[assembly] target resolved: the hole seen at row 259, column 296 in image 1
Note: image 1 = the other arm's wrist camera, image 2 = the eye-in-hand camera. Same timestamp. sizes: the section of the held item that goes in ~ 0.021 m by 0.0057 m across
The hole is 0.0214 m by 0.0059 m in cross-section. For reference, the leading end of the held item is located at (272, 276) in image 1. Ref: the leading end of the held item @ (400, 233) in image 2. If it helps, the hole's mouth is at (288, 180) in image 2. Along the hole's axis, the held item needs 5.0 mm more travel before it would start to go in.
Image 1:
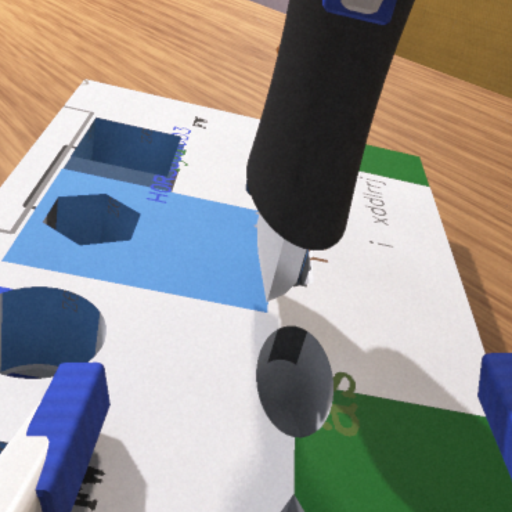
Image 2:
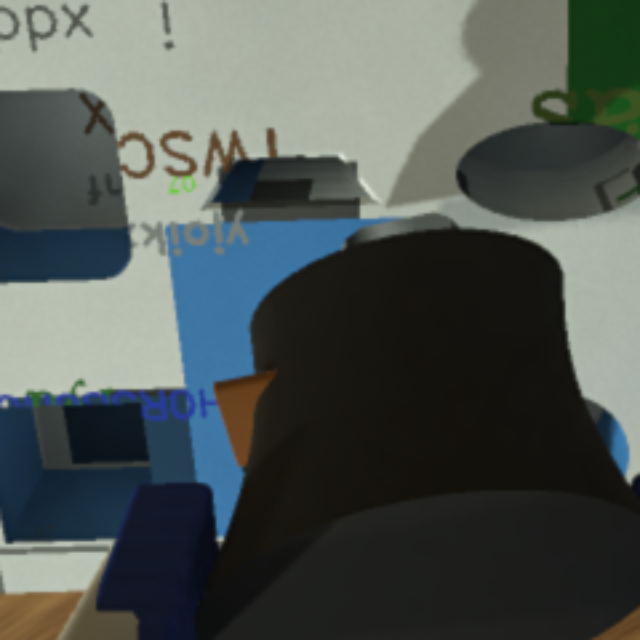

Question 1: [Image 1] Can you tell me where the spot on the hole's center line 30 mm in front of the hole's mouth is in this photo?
(333, 138)
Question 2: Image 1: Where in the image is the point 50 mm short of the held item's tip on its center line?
(337, 31)
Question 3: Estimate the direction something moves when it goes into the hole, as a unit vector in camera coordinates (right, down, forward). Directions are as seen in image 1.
[-0.24, 0.82, 0.52]
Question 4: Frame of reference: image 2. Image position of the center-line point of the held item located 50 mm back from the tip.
(417, 450)
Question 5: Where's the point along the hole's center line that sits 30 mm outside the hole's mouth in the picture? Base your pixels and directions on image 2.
(260, 273)
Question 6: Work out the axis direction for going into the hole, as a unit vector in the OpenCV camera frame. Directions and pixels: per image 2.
[-0.01, -0.38, 0.93]
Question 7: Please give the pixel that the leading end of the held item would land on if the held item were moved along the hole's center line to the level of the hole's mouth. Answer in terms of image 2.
(401, 219)
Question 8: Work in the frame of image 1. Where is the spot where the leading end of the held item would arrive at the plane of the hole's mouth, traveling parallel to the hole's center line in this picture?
(266, 296)
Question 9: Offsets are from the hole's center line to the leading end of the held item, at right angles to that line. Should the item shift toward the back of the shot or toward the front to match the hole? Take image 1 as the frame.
Toward the back
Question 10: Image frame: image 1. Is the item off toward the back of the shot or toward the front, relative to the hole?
Toward the front
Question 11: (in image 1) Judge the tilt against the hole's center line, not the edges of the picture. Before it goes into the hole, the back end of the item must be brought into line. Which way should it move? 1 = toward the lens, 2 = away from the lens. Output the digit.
2
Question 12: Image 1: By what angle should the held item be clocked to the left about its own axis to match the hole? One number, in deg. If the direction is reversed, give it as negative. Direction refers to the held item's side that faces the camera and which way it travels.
10
